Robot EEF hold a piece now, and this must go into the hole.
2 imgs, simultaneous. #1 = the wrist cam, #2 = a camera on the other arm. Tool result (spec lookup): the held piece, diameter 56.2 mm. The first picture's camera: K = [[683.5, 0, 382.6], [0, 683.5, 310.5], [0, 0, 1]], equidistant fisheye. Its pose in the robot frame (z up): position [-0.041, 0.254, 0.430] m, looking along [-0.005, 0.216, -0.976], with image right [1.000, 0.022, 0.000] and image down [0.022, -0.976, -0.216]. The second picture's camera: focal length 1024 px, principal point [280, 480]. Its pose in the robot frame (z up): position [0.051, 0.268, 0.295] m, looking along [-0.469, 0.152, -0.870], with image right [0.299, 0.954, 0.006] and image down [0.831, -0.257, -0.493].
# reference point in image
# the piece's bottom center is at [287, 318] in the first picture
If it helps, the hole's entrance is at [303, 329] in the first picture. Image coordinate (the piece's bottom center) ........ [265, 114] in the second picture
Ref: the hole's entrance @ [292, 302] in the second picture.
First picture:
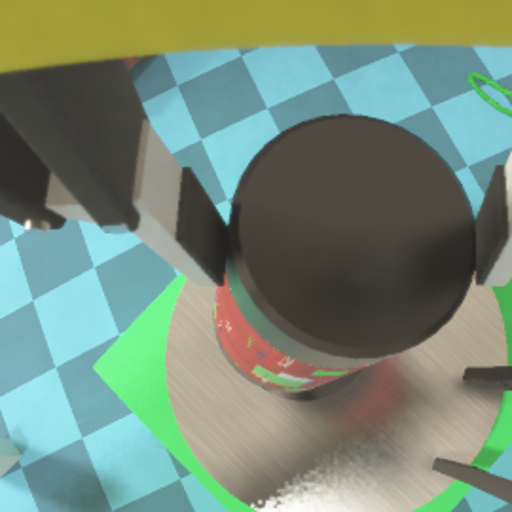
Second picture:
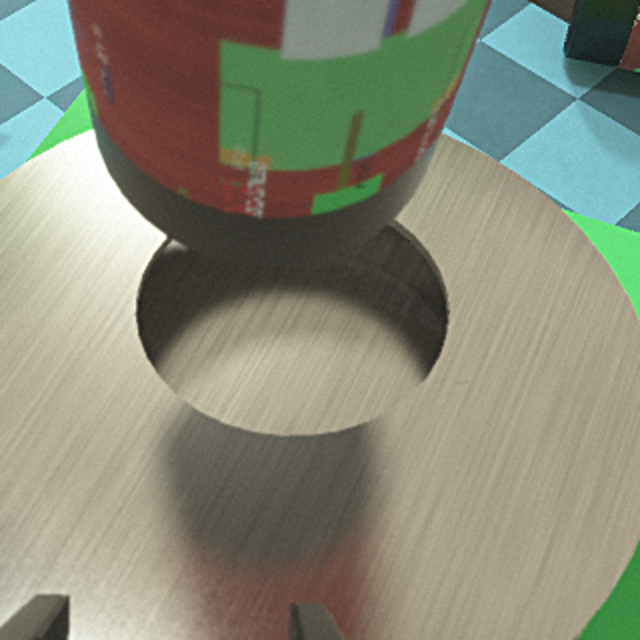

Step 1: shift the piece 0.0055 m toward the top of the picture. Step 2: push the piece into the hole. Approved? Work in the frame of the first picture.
Not yet. Swing the piece's top 15.6° left, pivoting on its bottom. Then make that move, and push it straight in.
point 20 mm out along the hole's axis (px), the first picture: [297, 320]
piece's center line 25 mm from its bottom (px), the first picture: [297, 306]
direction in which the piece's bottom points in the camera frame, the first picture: [-0.27, 0.18, 0.95]
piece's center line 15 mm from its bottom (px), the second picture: [270, 54]
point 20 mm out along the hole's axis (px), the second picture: [294, 234]
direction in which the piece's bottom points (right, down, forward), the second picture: [-0.06, 0.24, 0.97]
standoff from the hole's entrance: 0.0497 m
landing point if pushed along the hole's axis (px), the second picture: [266, 308]
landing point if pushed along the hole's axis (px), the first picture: [302, 341]
